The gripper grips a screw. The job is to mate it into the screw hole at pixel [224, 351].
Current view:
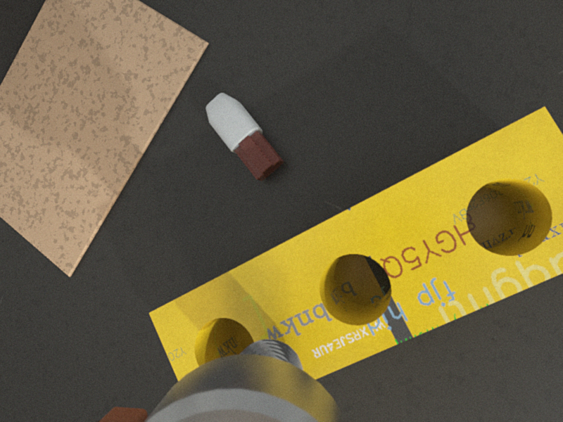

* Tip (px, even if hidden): (269, 371)
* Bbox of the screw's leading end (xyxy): [238, 340, 300, 403]
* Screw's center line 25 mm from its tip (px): (260, 410)
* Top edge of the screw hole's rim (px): (224, 317)
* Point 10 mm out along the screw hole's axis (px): (211, 361)
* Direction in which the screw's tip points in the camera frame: [0.05, 0.03, 1.00]
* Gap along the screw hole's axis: 6.2 mm
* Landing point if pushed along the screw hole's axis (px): (275, 364)
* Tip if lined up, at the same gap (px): (216, 357)
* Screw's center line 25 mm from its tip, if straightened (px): (237, 409)

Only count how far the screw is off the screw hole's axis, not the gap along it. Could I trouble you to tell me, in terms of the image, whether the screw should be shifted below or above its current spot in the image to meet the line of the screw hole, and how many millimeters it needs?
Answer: Above, 2.8 mm

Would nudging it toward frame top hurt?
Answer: No
